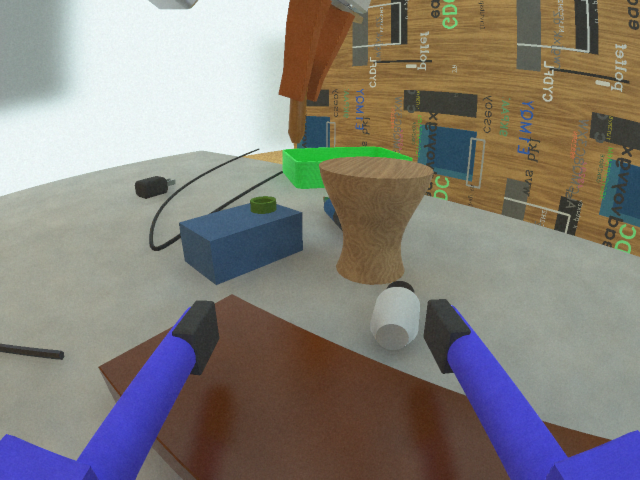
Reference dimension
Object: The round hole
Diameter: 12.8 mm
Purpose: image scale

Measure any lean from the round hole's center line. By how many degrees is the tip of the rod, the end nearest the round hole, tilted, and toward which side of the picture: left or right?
4° to the left
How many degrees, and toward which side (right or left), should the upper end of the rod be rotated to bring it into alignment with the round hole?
4° to the left
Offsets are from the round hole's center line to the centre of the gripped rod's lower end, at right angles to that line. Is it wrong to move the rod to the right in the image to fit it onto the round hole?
Yes
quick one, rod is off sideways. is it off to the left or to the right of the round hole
to the right
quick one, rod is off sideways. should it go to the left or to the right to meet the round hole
to the left
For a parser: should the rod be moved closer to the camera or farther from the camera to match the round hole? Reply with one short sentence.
It should be moved closer to the camera.
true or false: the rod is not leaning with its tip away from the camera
true
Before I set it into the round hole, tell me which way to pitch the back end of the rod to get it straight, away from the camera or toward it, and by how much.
Toward the camera by 7°
